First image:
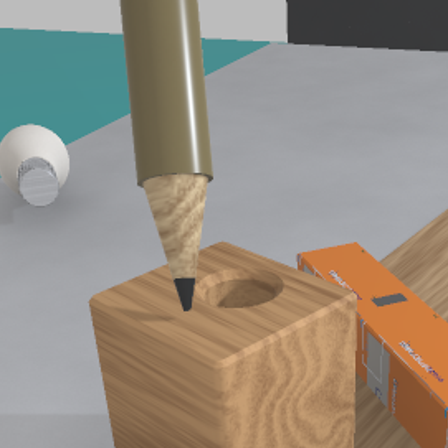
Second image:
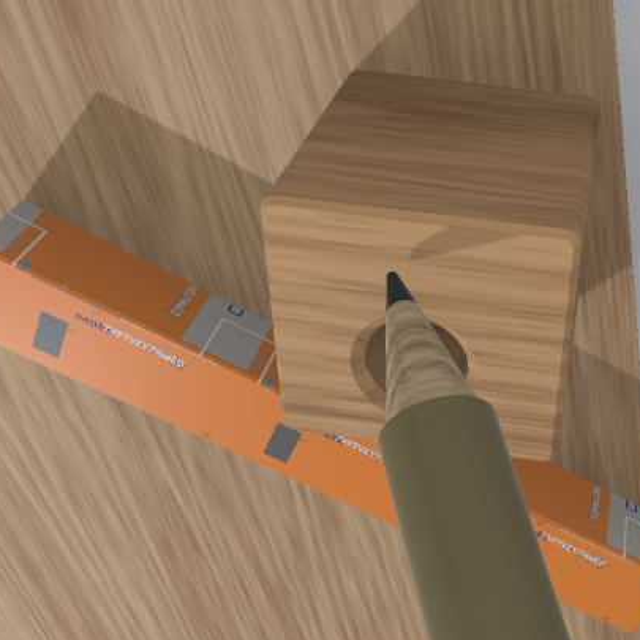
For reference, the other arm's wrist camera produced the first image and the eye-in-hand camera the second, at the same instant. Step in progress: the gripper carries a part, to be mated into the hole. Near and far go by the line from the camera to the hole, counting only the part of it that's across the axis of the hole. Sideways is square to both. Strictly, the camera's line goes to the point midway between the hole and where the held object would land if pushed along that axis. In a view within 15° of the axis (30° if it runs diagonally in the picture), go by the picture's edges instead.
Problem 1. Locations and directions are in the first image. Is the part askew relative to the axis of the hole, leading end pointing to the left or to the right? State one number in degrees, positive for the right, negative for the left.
0
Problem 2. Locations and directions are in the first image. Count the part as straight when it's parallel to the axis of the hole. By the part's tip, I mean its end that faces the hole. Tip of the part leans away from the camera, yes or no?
No
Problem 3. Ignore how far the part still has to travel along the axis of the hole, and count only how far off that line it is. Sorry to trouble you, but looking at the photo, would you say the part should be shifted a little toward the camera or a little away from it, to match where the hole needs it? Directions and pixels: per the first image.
away
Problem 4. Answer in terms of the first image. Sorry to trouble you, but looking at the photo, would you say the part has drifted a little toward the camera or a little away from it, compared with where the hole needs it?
toward
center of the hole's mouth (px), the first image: x=239, y=287
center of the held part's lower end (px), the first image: x=187, y=310
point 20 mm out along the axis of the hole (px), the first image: x=233, y=203
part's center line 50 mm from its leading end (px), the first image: x=165, y=72
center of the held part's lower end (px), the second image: x=391, y=275
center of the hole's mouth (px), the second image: x=414, y=369
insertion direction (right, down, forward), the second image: [0.09, -0.64, 0.76]
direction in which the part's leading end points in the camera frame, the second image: [-0.29, -0.84, 0.45]
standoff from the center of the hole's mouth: 2 mm
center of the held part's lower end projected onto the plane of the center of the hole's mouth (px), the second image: x=394, y=268
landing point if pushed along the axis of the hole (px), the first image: x=188, y=318
